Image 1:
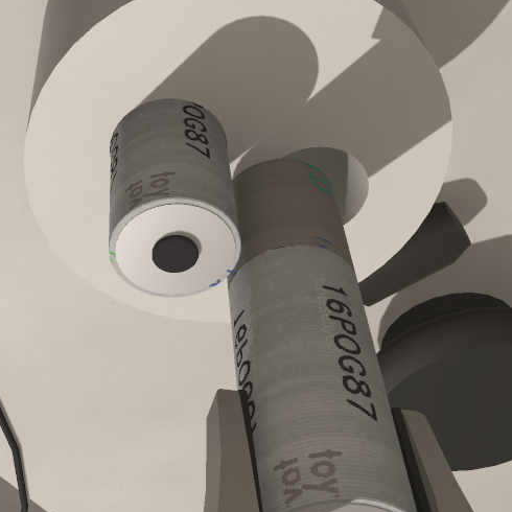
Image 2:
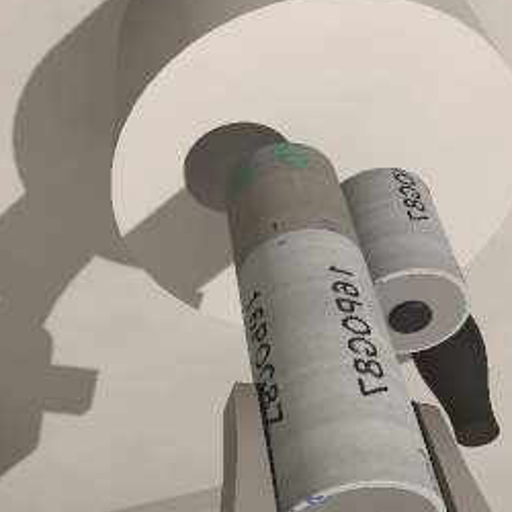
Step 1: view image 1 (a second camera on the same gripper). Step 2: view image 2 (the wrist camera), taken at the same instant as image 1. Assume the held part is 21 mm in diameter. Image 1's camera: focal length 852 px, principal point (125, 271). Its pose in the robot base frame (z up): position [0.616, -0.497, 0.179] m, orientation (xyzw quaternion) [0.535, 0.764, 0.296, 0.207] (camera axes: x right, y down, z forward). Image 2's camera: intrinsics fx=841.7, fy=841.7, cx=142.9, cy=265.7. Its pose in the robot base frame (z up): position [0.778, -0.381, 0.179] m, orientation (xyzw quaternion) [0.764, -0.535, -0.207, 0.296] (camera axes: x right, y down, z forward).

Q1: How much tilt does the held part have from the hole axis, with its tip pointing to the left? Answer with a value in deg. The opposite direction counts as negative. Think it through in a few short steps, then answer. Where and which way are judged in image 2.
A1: Tip at (279, 188)
50 mm back along its center line: (331, 402)
If it were straight, that would be at (322, 401)
The difference has a component of 9.1 px to the right
At about 7.15 px/mm, that's 9.1 / 7.15 = 1.3 mm
Its rear end leans asin(1.3 / 50) = 1° that way, so its tip points to the left
Final answer: 1
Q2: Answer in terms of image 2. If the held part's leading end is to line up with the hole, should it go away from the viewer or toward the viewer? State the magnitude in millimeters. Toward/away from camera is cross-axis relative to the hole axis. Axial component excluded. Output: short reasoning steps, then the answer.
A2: Image 2: tip at (279, 188), hole at (239, 170)
Image 1: tip at (277, 204), hole at (311, 193)
Let g be the gap along the axis, d the offset away from image 2's camera, and s the offset to the right in image 2
s ≈ 6.8 mm
In image 2 it looks 4.4 mm out along the axis: 0.59 g + 0.8 d - 0.03 s = 4.4
In image 1 it looks 0.2 mm out along the axis: 0.63 g - 0.77 d - 0.09 s = 0.2
Solving: g = 4.4 mm, d = 2.5 mm
Final answer: Toward, 2.5 mm
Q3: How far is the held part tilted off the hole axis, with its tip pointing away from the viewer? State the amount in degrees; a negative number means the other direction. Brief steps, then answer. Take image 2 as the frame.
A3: If it were straight, the held part would be seen about 38° from end-on
It's seen about 39° from end-on
Its rear end leans 39 - 38 = 1° away from the viewer, so its tip points toward the viewer
Final answer: -1
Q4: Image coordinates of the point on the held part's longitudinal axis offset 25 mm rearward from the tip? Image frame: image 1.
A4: (293, 297)
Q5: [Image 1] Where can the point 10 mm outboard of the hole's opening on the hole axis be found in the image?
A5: (320, 227)
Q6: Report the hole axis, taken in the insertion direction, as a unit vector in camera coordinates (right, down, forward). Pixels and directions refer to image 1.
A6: [0.00, -0.67, 0.74]
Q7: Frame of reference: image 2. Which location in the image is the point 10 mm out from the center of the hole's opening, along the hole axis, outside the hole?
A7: (244, 203)
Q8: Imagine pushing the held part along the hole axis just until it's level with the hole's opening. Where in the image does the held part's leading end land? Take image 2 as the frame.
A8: (277, 174)
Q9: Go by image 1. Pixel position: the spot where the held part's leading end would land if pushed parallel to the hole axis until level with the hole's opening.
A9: (274, 190)
